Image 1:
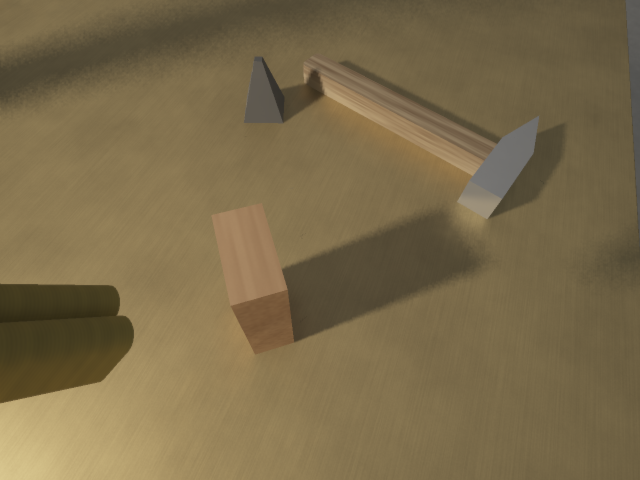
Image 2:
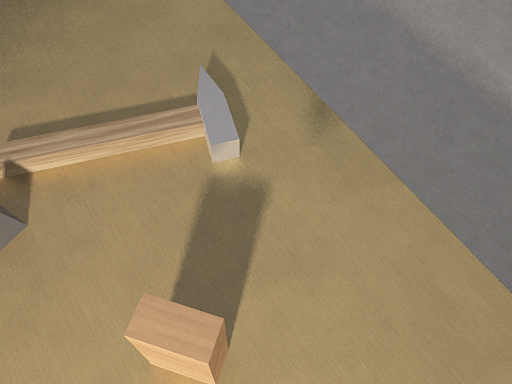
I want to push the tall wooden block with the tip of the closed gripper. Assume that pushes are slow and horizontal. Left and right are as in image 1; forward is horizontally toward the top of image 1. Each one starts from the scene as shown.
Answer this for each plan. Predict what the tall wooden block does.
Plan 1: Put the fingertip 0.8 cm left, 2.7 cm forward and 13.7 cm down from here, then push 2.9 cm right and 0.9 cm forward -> It slides, and turns counterclockwise by about 30° (seen from above).
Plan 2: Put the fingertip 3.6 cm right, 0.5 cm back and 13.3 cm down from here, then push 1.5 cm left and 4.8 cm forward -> It slides along with almost no turn.
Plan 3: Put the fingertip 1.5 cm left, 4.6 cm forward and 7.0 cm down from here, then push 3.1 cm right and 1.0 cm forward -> It starts to tip over.
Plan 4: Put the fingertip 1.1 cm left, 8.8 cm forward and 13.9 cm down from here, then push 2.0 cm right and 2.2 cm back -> It slides along with almost no turn.
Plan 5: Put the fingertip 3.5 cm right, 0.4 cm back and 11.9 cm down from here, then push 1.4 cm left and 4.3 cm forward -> It slides along with almost no turn.
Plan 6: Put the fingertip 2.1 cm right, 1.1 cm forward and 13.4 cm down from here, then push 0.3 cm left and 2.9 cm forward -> It slides along with almost no turn.
